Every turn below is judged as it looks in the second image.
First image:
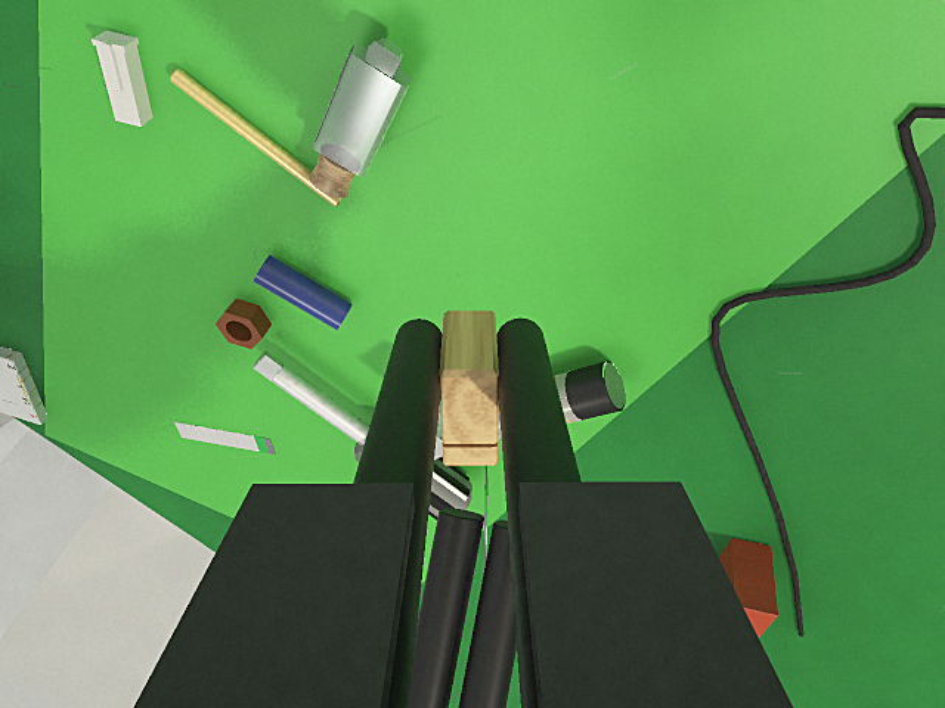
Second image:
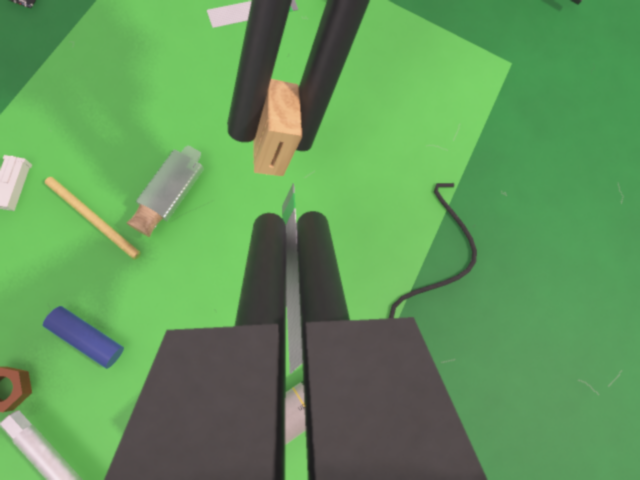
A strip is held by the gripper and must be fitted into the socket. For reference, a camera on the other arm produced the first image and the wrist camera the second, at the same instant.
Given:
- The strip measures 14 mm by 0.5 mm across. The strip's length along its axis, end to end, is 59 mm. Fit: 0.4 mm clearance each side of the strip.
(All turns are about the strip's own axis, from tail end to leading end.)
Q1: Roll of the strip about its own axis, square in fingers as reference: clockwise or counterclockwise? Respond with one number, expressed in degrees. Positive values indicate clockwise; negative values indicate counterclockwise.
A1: +18

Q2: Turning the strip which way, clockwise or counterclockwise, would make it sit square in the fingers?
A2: counterclockwise

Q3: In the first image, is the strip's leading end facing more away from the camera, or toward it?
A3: toward
